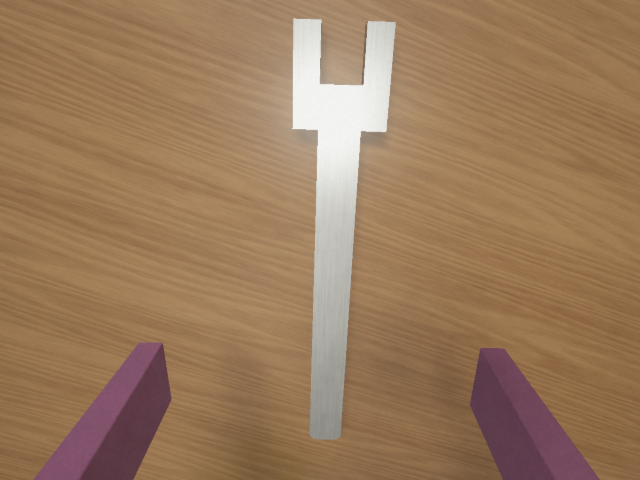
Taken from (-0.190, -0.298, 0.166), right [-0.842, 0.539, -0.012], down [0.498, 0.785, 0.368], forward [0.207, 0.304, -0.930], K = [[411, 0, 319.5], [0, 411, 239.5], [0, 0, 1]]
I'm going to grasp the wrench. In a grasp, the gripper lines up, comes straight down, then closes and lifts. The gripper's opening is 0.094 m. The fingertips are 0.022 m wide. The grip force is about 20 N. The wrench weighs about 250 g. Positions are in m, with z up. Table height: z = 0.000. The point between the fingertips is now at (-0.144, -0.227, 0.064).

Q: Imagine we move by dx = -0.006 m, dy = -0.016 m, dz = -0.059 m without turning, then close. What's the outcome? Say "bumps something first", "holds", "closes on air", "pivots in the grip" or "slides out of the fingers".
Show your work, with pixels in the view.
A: Open fingertips: (202, 248) and (424, 251)
Their height above the table: 0.005 m
Way in: clear.
The fingers overlap it by 0.004 m from their tips.
Width at the pads: 0.015 m
Once gripped, the pads press on it head-on.
Weight: about 250 g
Center of mass: (333, 248), 0.000 m horizontally from the middle of where it's gripped
The pads can hold that.
Answer: holds

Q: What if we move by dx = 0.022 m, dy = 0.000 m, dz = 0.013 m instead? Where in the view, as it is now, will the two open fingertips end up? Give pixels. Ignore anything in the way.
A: (94, 433) and (420, 439)

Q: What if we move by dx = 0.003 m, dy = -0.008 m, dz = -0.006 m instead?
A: (151, 347) and (448, 352)
